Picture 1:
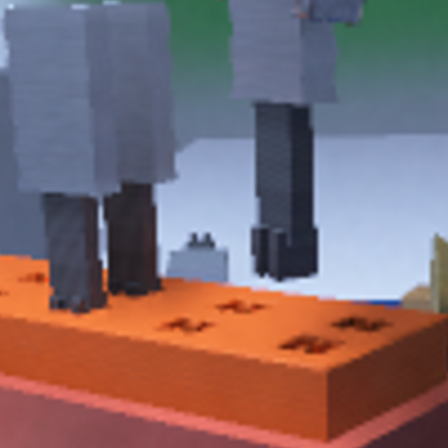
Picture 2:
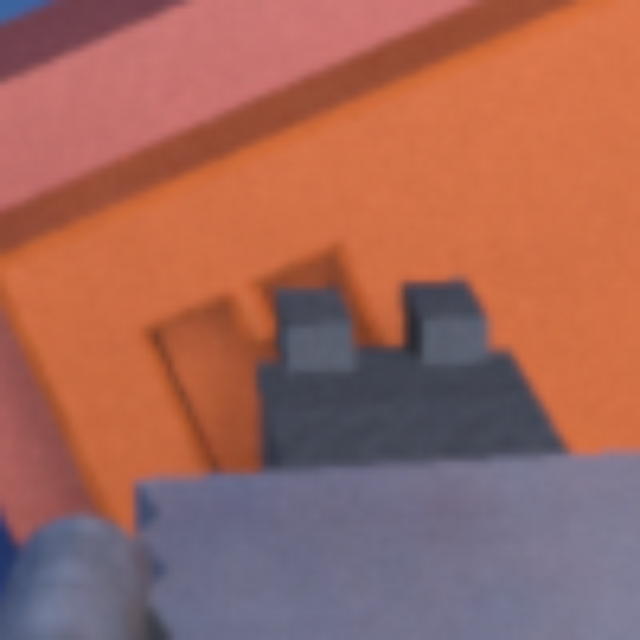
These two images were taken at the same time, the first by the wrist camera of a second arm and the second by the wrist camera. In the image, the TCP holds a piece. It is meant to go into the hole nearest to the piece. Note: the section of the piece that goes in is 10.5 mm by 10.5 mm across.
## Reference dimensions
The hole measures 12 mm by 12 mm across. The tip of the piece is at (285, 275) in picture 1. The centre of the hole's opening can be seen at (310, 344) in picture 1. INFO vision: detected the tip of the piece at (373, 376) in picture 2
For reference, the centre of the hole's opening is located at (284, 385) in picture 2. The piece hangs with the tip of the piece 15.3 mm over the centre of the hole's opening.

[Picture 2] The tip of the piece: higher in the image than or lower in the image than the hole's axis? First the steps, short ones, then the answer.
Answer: Tip at (373, 376), hole at (284, 385)
Gap along the axis ≈ 15.3 mm
Pushed straight in, it lands at (351, 320)
Its miss has a component of 63.7 px toward the top of the picture
Scale that way ≈ 16.55 px/mm
Offset = 63.7 / 16.55 = 3.8 mm
Answer: higher

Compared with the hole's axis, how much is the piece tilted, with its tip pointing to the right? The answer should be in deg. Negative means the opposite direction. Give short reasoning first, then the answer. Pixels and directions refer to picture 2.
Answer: Tip at (373, 376)
30 mm back along its center line: (428, 516)
If it were straight, that would be at (428, 516)
The difference has a component of 0.0 px to the left
At about 21.33 px/mm, that's 0.0 / 21.33 = 0.0 mm
Its tail end leans asin(0.0 / 30) = 0° that way
Answer: 0

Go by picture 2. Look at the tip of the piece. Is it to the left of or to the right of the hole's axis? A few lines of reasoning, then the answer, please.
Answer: Tip at (373, 376), hole at (284, 385)
Gap along the axis ≈ 15.3 mm
Pushed straight in, it lands at (351, 320)
Its miss has a component of 67.4 px to the right
Scale that way ≈ 16.88 px/mm
Offset = 67.4 / 16.88 = 4.0 mm
Answer: right

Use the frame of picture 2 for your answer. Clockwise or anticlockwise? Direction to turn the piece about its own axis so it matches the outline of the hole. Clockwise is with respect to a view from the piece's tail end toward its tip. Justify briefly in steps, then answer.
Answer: Across its tip, its midline runs from (282, 381) to (463, 371)
Matched to the hole, that would run from (289, 413) to (456, 339)
So it's rolled about 21° clockwise
Answer: anticlockwise
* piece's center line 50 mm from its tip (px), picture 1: (281, 30)
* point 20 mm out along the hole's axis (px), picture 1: (310, 254)
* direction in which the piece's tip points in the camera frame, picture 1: [0.04, 0.92, 0.40]
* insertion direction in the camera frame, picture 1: [0.04, 0.92, 0.40]
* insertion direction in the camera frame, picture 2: [-0.11, -0.26, 0.96]
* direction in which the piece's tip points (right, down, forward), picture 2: [-0.11, -0.26, 0.96]
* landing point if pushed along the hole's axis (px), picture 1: (286, 343)

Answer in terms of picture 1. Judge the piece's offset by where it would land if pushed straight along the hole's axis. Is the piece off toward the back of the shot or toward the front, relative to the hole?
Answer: Toward the back

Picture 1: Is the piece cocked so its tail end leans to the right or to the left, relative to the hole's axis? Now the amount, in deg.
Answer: 0°
